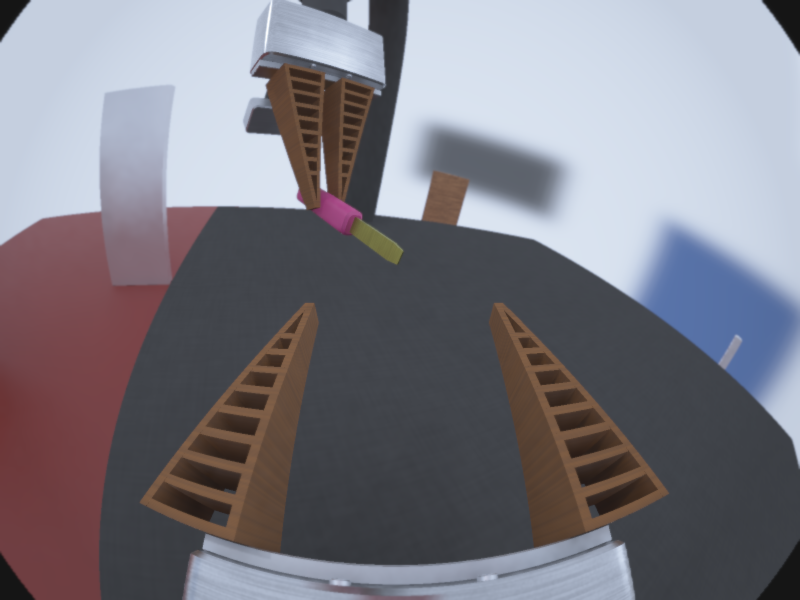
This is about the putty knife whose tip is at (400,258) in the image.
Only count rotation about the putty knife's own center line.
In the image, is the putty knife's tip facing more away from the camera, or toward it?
toward
